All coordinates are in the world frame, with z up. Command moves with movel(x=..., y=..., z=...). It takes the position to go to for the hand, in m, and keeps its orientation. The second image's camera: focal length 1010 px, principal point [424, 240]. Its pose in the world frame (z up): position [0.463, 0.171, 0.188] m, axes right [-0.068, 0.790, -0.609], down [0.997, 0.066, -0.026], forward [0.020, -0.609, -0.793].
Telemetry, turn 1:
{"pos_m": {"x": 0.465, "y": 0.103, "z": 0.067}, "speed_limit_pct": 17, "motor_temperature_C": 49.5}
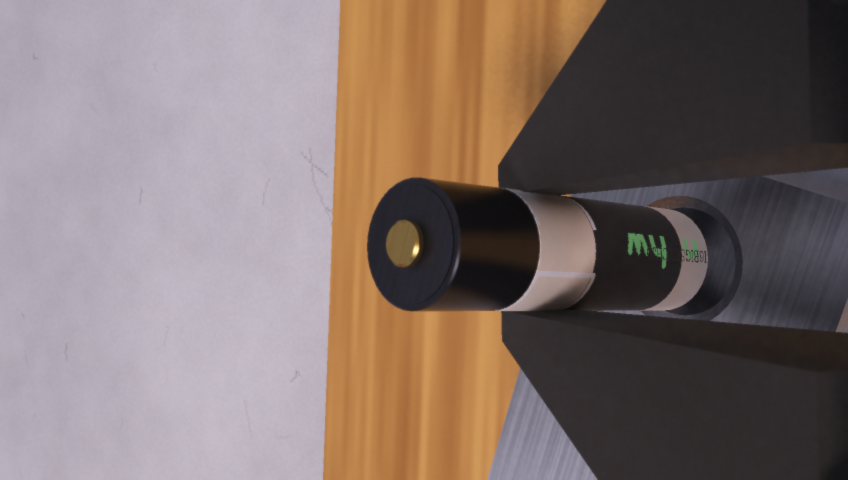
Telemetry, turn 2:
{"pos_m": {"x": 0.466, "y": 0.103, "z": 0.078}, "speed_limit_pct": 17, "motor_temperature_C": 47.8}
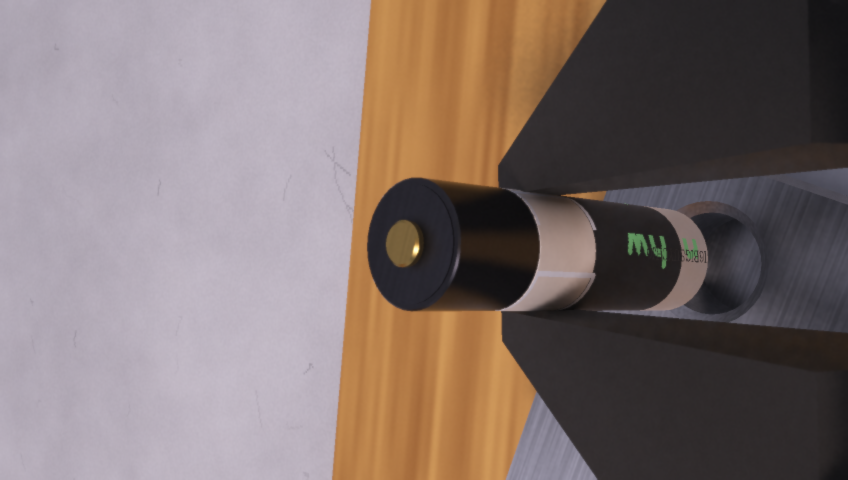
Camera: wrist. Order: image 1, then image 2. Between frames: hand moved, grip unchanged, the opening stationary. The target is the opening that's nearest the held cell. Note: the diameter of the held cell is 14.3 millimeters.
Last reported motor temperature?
47.8 C
